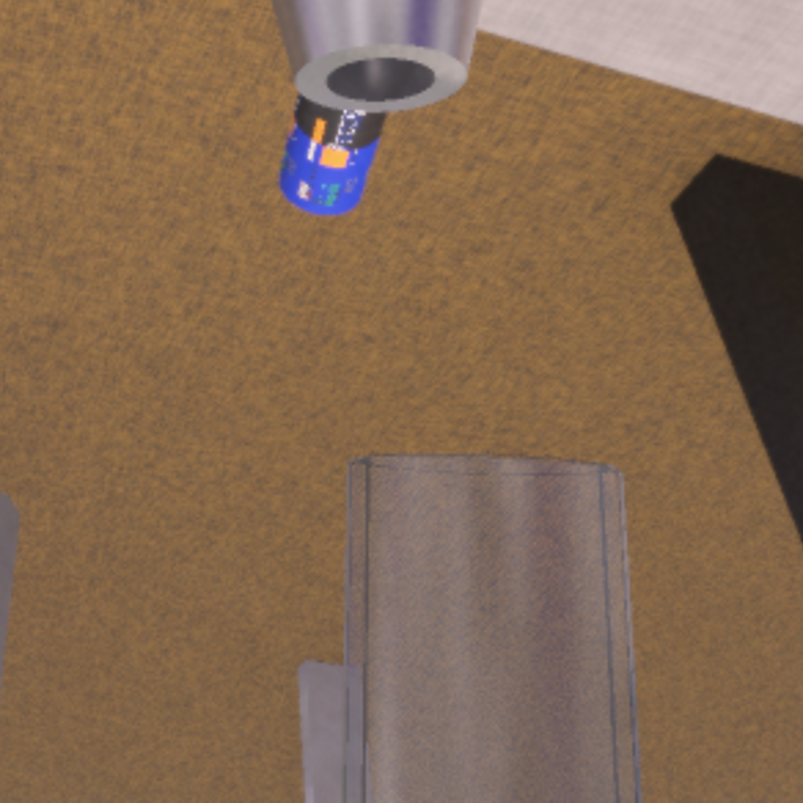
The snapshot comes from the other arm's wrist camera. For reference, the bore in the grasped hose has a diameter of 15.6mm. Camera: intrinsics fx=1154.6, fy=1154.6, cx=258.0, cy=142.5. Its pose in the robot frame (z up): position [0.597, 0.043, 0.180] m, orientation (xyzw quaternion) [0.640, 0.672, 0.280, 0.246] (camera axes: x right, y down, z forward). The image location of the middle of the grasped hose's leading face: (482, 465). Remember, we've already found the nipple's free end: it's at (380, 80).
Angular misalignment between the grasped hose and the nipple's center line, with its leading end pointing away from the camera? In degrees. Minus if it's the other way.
0
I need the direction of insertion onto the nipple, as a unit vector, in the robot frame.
[-0.44, 0.00, -0.90]
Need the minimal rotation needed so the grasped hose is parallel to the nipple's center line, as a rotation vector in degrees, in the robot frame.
[-2, -1, 1]
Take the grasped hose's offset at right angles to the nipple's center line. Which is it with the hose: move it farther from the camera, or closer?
Move it closer to the camera, 8 mm.
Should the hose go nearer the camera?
Yes
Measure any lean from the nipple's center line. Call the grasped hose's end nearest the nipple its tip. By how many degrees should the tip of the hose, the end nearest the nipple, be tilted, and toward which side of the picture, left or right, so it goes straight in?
3° to the left
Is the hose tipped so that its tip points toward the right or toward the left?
Its tip points toward the right.
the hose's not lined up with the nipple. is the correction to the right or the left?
to the left
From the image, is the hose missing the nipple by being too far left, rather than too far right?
No
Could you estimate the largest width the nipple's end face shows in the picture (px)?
171
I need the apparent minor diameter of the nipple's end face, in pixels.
67
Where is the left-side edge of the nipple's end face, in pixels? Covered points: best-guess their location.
(295, 85)
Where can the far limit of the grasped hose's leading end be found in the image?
(478, 474)
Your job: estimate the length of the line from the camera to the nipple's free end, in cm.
8.1 cm
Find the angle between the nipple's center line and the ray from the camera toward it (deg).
67
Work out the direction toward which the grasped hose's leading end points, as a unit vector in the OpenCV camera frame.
[0.05, -0.94, 0.33]
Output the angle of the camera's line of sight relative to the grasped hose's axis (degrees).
86
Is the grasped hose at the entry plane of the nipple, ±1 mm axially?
No
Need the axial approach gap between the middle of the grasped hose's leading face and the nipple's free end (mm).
25
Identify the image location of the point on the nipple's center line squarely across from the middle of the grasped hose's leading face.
(395, 455)
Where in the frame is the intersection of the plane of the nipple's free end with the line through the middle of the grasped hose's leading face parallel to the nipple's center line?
(459, 117)
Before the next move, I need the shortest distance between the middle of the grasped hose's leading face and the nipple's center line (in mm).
10
